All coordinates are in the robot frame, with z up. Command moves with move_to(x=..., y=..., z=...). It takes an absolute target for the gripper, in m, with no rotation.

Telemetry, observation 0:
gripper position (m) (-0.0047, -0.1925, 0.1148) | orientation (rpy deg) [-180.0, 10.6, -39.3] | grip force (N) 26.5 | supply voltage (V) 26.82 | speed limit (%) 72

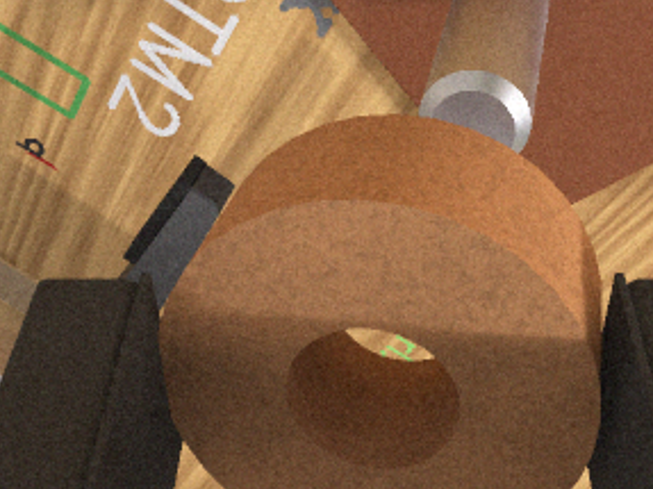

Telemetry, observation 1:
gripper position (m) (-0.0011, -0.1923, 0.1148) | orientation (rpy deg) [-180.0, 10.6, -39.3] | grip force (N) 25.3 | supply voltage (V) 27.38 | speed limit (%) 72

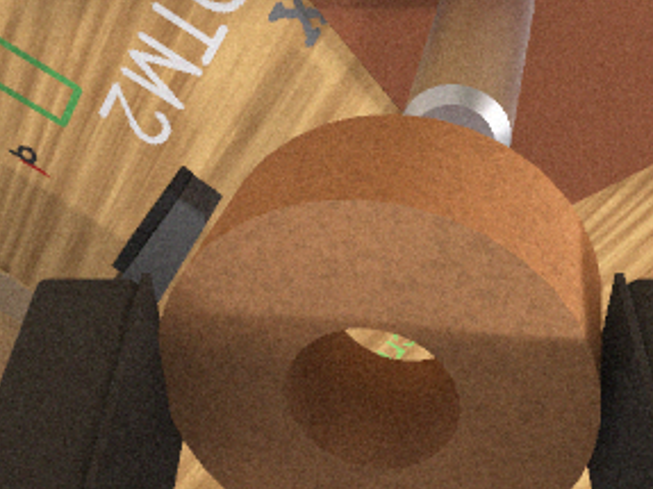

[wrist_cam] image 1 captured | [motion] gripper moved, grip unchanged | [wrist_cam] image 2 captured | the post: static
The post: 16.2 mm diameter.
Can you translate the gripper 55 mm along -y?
move_to(x=-0.0011, y=-0.2473, z=0.1148)
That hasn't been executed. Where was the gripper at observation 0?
(-0.0047, -0.1925, 0.1148)
